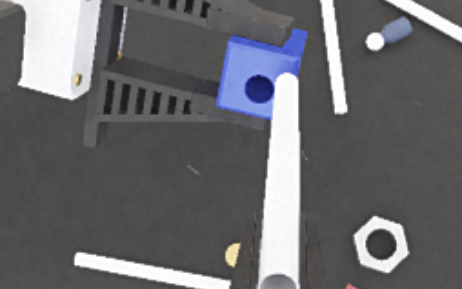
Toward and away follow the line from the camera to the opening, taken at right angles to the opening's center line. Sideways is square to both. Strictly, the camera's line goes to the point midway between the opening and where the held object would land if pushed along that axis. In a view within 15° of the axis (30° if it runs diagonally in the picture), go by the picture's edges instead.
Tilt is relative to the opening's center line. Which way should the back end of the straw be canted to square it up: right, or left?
It should be canted left.

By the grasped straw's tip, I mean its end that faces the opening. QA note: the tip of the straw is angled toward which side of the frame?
Left

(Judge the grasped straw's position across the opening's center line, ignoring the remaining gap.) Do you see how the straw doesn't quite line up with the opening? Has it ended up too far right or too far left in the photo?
It's ended up too far right.

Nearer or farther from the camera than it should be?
nearer

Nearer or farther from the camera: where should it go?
farther

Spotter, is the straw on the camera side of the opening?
Yes
